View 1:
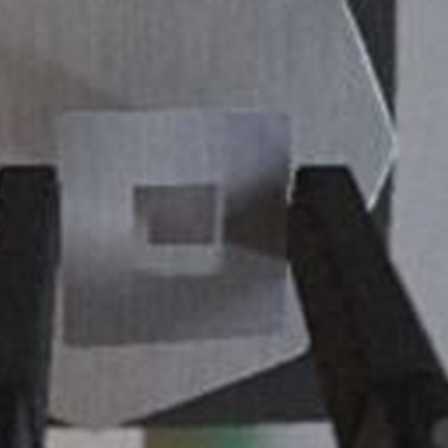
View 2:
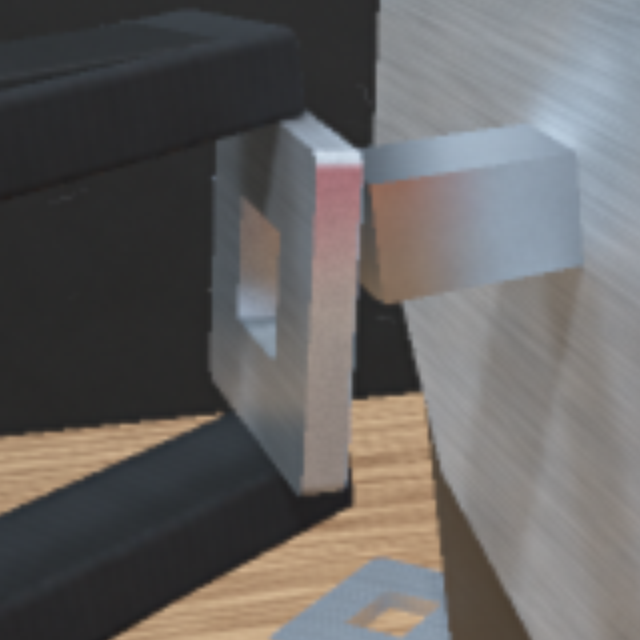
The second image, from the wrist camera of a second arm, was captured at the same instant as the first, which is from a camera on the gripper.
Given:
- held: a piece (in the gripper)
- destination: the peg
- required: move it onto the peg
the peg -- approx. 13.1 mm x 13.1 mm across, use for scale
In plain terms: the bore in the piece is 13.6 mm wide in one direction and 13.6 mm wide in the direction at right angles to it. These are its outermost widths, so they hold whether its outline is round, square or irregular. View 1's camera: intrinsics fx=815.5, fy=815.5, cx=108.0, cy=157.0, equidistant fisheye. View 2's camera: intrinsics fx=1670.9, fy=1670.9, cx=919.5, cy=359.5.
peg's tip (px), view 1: (189, 205)
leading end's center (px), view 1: (171, 225)
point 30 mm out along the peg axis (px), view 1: (213, 246)
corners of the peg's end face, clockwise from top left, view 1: (149, 164), (231, 164), (229, 244), (148, 245)
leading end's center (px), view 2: (301, 275)
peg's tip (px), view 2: (355, 228)
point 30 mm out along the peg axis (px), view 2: (44, 282)
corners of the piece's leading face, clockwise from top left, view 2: (260, 73), (365, 154), (347, 495), (250, 373)
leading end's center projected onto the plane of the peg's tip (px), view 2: (365, 263)
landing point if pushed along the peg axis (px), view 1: (168, 216)
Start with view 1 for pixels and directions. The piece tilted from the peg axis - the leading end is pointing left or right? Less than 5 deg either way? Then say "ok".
left
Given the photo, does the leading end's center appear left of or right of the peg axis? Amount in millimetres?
3.4 mm left
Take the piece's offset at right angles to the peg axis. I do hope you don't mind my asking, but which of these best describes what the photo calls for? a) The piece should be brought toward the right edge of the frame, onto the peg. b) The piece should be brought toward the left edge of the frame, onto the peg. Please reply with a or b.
a
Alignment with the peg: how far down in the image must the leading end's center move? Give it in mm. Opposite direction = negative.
-1.9
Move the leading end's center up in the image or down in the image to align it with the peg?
up
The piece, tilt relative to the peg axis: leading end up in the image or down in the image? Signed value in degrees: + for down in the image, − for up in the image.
0
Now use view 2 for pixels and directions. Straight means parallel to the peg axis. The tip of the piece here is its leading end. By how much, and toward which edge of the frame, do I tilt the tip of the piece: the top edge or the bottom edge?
9° toward the top edge
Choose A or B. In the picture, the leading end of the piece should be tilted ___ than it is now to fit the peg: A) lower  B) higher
B
